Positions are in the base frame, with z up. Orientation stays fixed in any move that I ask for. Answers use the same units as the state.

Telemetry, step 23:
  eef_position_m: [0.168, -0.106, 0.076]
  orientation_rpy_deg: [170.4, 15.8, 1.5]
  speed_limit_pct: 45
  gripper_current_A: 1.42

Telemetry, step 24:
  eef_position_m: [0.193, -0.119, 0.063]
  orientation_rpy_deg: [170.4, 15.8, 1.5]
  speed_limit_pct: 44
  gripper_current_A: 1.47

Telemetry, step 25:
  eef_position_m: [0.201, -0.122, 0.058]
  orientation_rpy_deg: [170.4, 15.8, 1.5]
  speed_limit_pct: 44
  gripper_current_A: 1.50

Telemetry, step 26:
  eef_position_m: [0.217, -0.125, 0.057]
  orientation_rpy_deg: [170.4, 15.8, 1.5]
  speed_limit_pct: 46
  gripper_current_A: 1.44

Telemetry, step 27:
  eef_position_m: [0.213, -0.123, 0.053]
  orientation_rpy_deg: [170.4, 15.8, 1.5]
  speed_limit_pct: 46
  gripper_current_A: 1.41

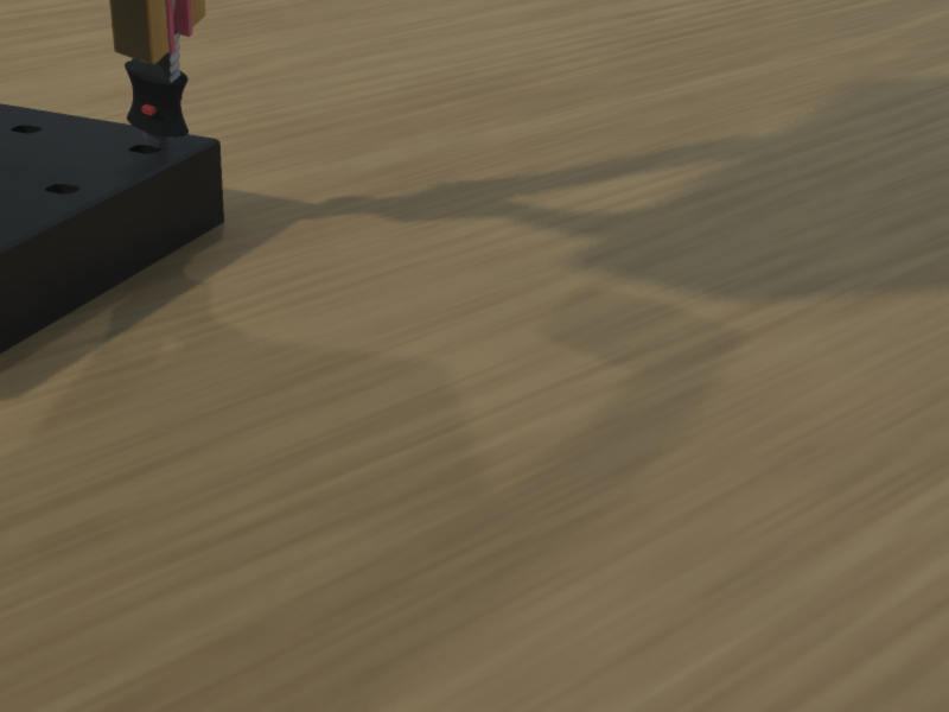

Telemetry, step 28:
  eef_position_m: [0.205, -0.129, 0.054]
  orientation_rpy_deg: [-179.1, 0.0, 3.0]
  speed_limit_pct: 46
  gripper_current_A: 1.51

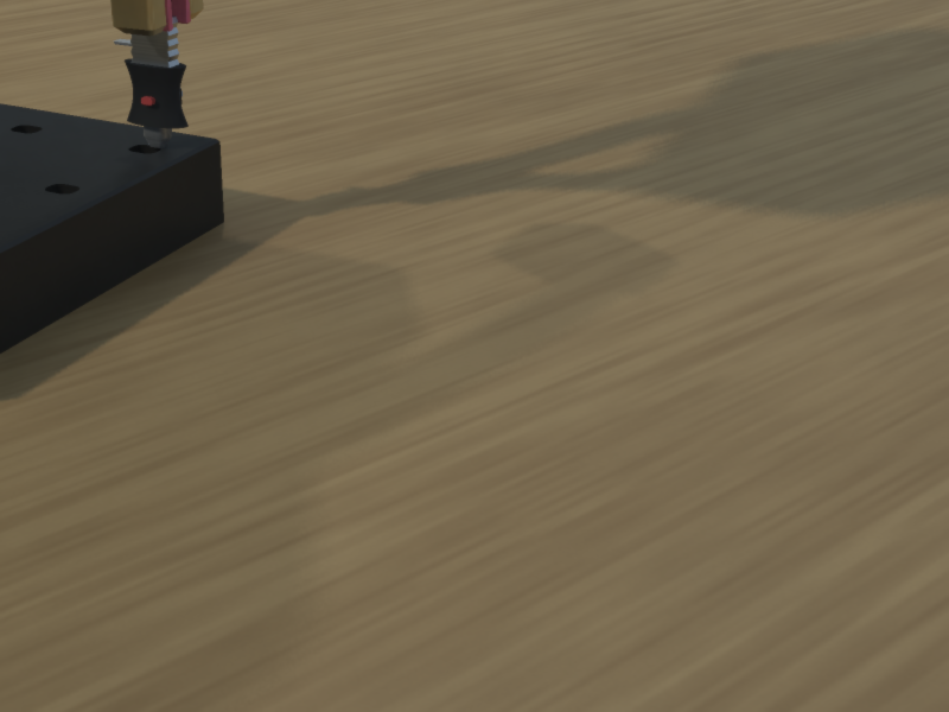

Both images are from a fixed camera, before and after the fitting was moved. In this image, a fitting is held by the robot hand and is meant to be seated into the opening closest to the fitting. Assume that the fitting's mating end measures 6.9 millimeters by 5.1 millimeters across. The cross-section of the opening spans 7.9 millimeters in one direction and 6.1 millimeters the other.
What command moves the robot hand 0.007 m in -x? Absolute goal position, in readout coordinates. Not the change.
[0.198, -0.129, 0.054]
